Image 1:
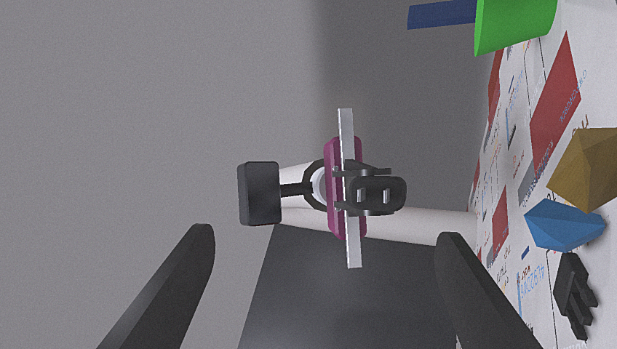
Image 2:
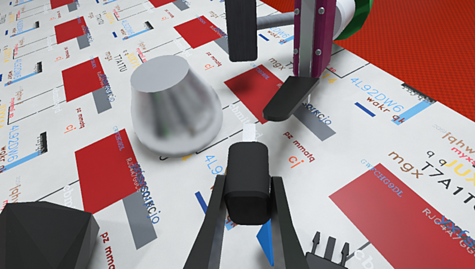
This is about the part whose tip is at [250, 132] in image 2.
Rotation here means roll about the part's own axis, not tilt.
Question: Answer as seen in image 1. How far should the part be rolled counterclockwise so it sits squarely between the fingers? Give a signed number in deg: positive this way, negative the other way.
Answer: +4.7
